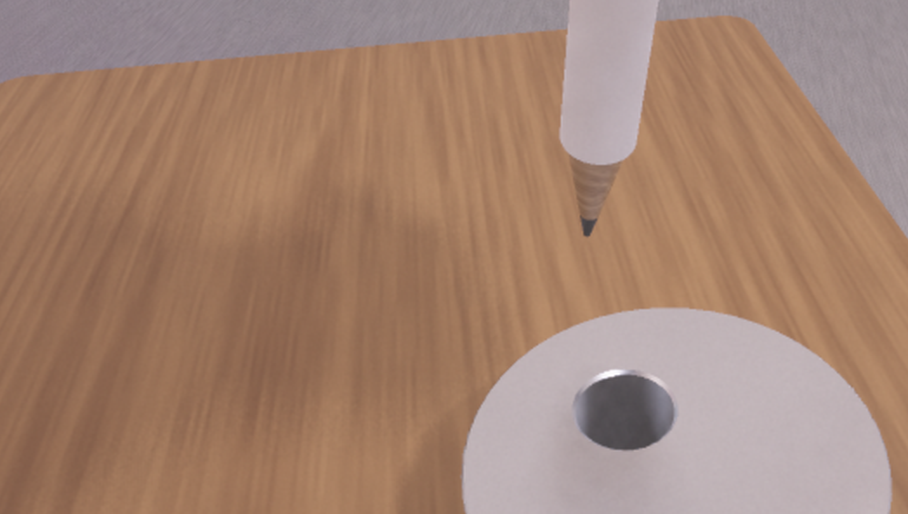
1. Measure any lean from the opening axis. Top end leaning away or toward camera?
toward
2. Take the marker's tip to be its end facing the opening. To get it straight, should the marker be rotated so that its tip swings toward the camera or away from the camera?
Toward the camera
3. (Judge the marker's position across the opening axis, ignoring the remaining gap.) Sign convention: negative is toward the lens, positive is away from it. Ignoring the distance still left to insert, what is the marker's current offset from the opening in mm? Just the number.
24
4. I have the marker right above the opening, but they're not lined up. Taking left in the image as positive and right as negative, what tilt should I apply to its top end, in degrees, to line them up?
6°
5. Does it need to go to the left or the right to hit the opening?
right
